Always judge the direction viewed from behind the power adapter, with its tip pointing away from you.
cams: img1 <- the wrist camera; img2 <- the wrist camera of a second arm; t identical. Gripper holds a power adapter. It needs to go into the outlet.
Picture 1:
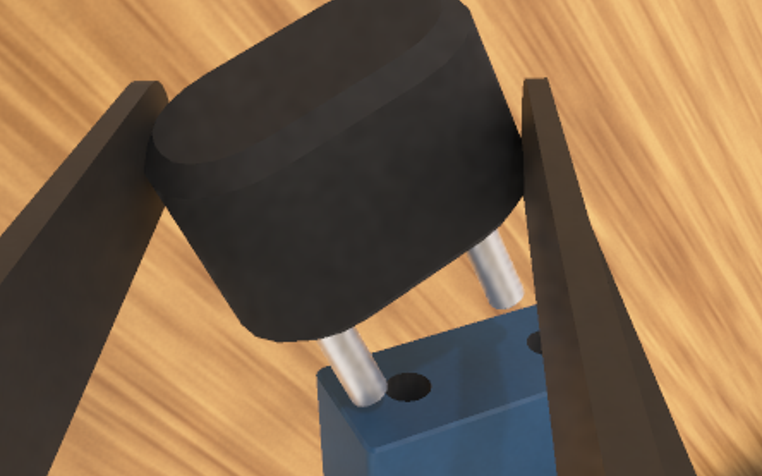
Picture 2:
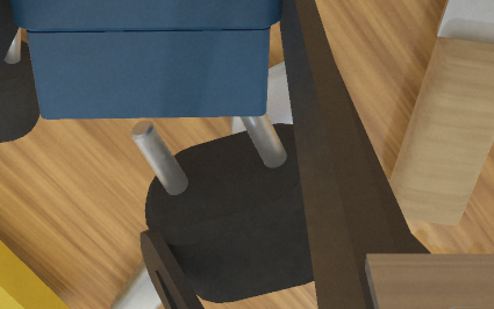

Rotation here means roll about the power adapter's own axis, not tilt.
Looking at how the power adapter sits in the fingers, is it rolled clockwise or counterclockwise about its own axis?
Counterclockwise
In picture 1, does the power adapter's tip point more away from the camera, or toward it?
Away
